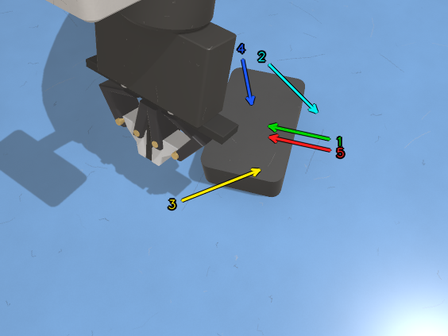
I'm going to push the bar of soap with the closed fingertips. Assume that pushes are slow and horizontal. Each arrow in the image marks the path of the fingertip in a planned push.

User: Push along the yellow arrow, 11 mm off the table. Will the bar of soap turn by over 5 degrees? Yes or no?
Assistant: Yes
